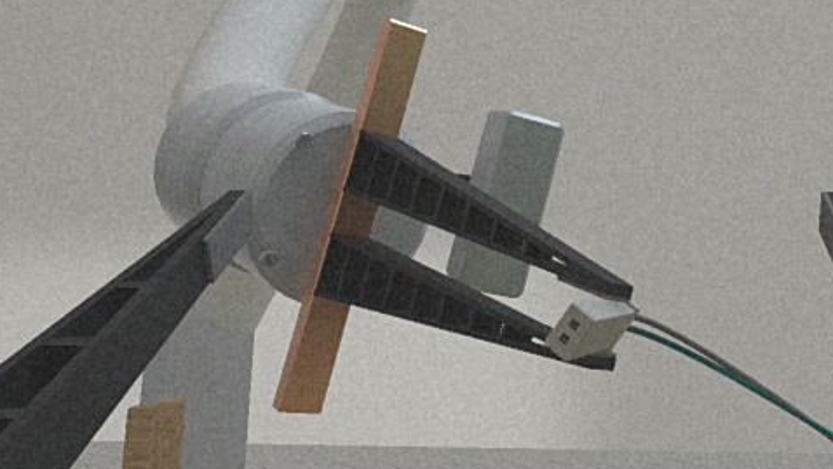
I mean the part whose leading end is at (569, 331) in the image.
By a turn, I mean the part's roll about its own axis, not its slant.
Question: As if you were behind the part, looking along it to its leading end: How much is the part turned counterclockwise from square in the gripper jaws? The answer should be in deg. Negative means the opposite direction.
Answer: 22.2
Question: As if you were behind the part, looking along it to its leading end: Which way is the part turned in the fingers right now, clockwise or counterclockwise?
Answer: counterclockwise
